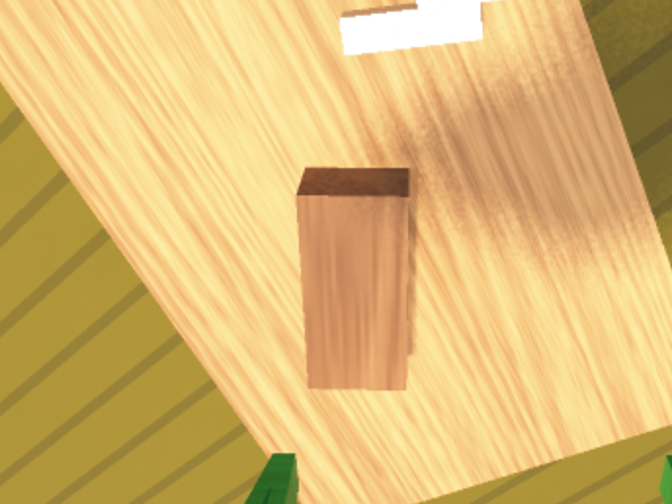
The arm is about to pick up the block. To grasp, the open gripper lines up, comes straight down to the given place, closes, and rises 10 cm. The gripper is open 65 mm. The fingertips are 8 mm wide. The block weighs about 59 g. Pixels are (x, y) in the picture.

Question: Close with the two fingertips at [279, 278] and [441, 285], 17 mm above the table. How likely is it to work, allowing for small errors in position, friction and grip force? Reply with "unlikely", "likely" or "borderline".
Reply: likely
